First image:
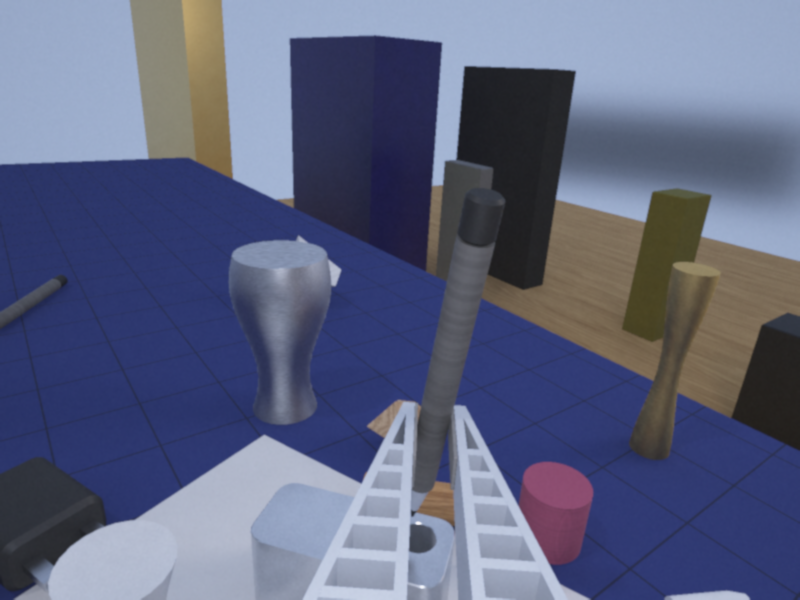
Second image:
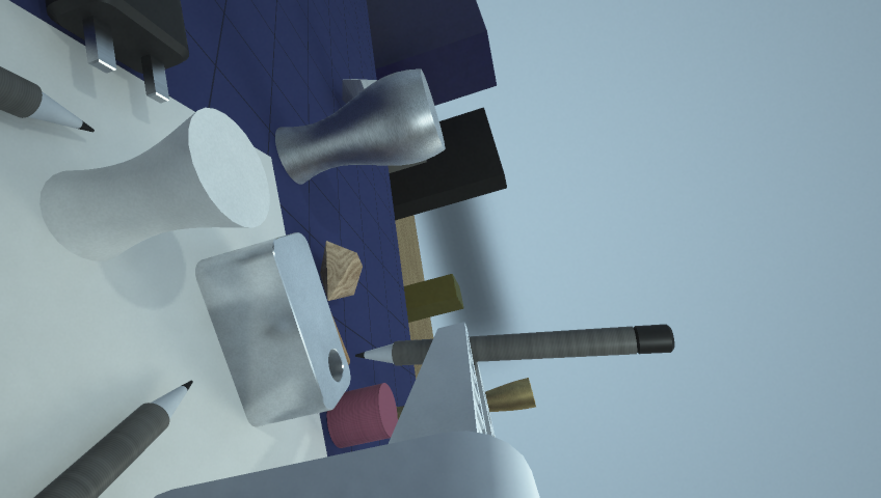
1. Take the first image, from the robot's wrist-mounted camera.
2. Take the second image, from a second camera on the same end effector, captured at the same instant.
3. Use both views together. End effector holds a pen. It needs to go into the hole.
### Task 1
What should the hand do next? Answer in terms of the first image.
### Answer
Swing the pen's tail end 5.7° left and 9.0° to the far side, pivoting on its leading end. Shift the pen 0.0025 m right. Then push it straight in.
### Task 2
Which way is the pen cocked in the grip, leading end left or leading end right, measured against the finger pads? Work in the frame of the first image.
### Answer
left
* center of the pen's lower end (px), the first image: [412, 515]
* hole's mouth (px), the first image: [417, 537]
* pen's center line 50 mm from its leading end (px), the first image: [435, 416]
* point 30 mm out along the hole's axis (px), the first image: [422, 472]
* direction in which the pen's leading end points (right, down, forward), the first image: [-0.14, 0.84, 0.52]
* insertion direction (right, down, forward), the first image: [-0.05, 0.93, 0.38]
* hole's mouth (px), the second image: [336, 365]
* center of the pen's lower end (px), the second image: [355, 355]
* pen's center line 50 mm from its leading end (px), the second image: [467, 349]
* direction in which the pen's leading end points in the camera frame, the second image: [-0.96, 0.11, 0.26]
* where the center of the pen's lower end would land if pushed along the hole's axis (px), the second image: [334, 360]
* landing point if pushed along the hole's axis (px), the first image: [410, 537]
